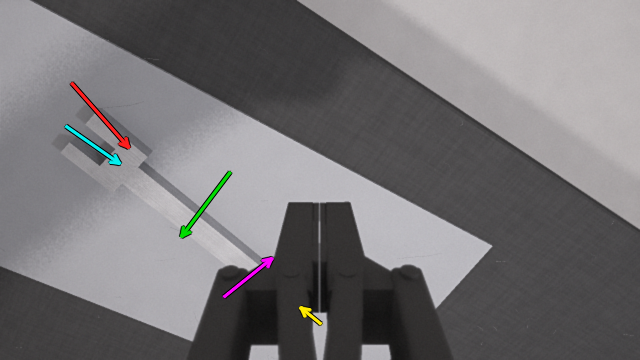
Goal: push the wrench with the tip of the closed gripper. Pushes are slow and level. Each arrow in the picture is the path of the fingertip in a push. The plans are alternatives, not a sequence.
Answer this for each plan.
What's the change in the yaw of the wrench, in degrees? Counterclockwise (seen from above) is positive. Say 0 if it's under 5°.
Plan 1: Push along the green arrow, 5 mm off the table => 18
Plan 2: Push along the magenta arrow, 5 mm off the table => 18
